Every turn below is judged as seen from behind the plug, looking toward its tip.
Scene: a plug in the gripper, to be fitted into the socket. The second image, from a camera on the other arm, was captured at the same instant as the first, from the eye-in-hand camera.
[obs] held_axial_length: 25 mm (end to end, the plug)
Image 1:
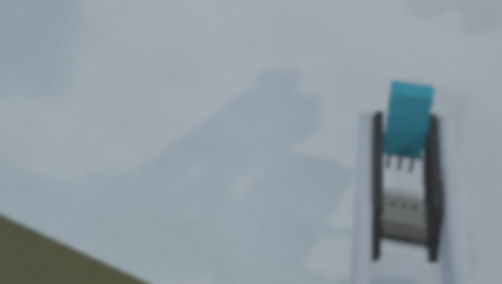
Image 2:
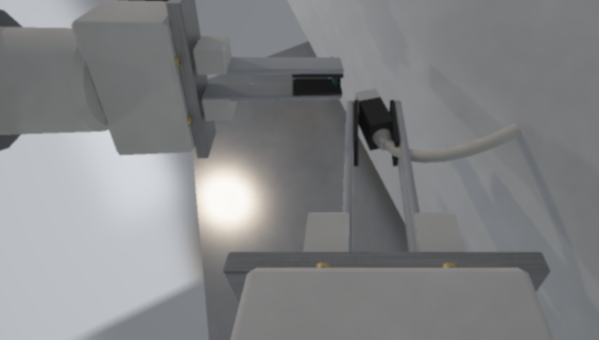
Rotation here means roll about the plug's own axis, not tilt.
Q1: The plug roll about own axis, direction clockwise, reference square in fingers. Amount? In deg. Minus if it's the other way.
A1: 6
